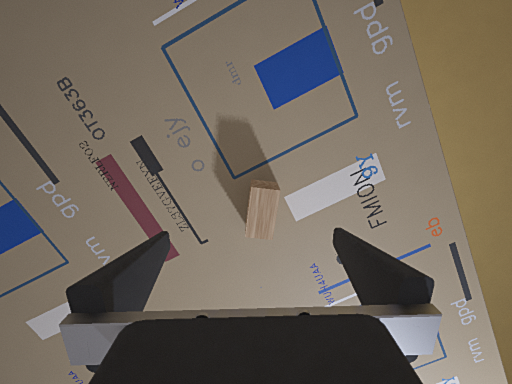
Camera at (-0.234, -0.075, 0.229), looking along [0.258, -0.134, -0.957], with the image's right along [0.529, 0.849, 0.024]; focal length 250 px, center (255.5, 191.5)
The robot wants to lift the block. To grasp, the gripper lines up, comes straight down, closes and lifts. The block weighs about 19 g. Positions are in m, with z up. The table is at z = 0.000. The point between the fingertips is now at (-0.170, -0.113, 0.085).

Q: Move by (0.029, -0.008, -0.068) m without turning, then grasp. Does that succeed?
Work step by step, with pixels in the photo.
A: Open fingertips: (205, 232) and (316, 230)
Their height above the table: 0.016 m
Way in: clear.
The fingers overlap it by 0.011 m from their tips.
Width at the pads: 0.024 m
Once gripped, the pads press on it head-on.
Weight: about 19 g
Center of mass: (261, 208), 0.021 m horizontally from the middle of where it's gripped
The pads can hold that.
Answer: Yes

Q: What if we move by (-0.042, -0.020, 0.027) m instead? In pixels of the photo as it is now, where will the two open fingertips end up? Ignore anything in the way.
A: (69, 220) and (277, 216)
